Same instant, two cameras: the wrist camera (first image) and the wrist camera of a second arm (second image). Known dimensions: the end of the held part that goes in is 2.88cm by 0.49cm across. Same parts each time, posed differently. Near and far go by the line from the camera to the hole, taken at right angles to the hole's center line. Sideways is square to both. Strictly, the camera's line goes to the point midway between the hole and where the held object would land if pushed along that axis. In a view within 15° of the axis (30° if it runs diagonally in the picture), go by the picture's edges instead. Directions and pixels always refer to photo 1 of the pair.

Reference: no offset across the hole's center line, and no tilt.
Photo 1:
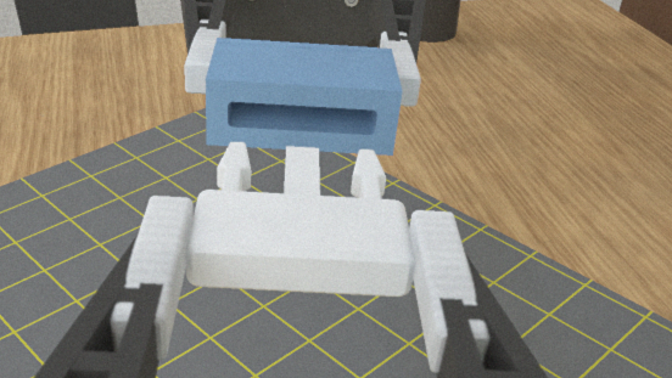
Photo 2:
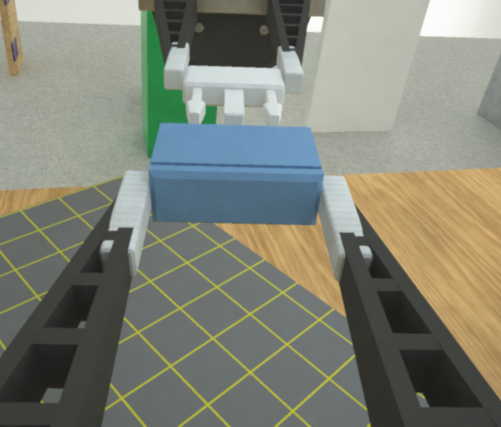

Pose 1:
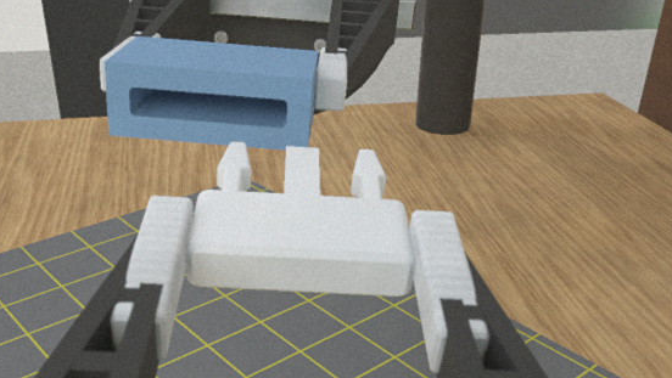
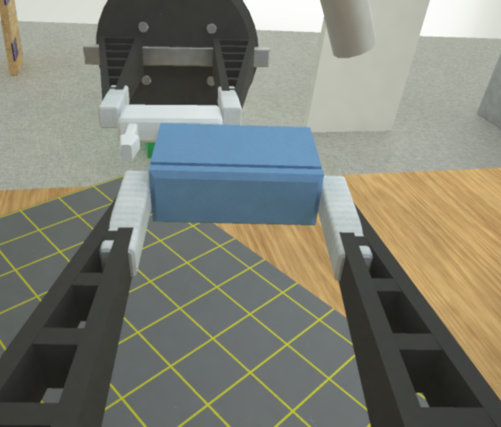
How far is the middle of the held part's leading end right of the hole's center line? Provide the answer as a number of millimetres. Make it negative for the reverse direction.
19
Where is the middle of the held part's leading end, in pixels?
(301, 158)
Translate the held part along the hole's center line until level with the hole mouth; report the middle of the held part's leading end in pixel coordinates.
(304, 145)
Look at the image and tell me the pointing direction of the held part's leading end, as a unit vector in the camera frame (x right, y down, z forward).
[0.00, -0.60, 0.80]

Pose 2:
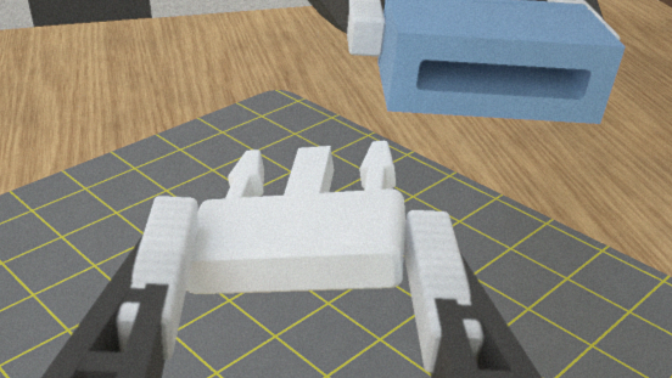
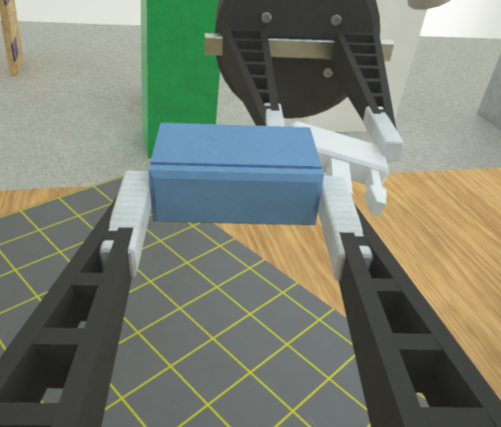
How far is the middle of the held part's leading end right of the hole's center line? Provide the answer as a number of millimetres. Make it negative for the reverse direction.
-34
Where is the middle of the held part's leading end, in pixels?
(316, 157)
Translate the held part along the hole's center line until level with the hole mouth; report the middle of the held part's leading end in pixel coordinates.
(316, 152)
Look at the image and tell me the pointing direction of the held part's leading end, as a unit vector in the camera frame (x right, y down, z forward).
[0.14, -0.60, 0.79]
